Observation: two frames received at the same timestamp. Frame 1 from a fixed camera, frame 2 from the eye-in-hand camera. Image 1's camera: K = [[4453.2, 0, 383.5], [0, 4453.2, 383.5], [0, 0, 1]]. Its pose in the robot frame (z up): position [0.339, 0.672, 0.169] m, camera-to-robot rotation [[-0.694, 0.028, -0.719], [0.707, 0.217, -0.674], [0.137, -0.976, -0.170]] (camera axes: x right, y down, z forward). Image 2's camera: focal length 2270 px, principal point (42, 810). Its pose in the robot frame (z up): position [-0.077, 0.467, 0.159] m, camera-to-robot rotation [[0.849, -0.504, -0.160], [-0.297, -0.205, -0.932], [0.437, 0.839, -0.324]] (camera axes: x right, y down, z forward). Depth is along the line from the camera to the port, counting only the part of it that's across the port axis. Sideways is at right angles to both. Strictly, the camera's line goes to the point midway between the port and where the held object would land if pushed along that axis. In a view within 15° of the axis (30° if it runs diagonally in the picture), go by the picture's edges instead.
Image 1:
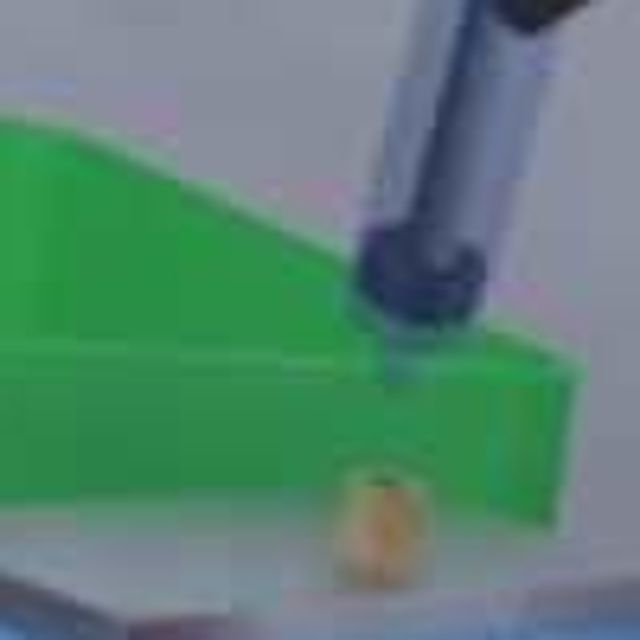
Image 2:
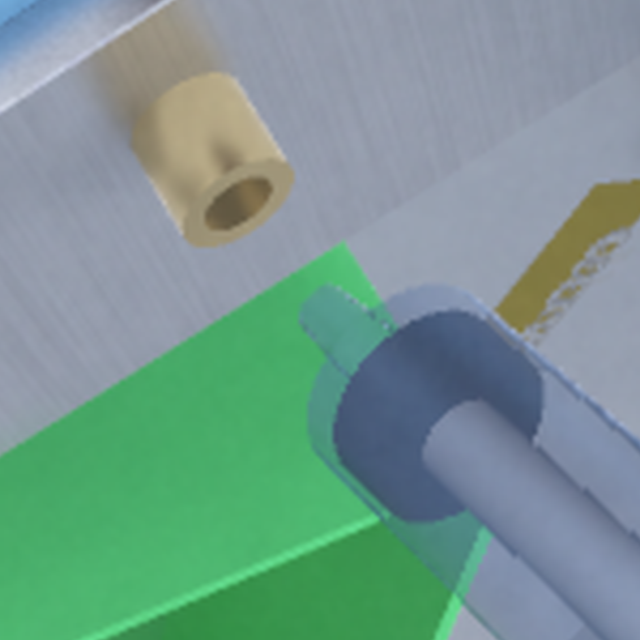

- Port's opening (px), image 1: (386, 484)
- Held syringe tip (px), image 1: (388, 390)
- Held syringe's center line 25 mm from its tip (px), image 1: (434, 220)
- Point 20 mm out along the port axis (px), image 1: (408, 330)
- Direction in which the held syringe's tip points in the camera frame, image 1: [-0.23, 0.84, 0.49]
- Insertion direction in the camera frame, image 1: [-0.14, 0.98, 0.17]
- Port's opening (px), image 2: (238, 204)
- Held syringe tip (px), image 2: (321, 308)
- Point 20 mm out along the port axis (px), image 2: (351, 388)
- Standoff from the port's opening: 12.1 mm
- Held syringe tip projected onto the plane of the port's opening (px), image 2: (253, 199)
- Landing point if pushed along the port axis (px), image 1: (375, 483)
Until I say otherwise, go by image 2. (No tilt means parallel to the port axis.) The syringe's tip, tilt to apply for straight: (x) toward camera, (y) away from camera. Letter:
x
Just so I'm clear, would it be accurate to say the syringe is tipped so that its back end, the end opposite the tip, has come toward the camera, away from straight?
Yes
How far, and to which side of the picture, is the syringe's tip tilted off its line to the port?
10.6° to the left
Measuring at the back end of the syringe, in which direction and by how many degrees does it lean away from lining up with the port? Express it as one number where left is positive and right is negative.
-10.6°
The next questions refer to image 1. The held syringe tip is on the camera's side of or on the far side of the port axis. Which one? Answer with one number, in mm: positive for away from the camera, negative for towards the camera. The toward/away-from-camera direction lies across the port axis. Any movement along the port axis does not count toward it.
-0.5
